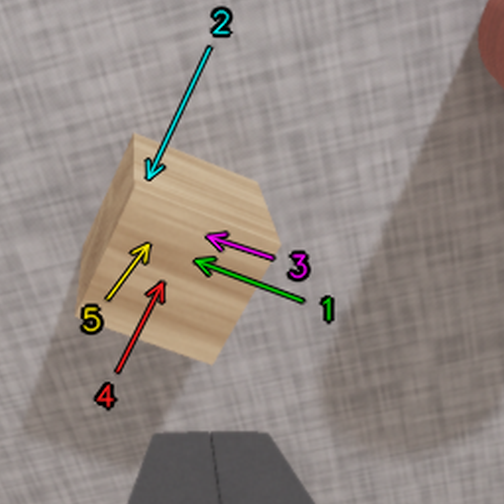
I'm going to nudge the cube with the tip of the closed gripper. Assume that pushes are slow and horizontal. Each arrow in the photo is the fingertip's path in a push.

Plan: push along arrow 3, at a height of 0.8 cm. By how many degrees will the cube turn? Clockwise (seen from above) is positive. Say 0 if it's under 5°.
0
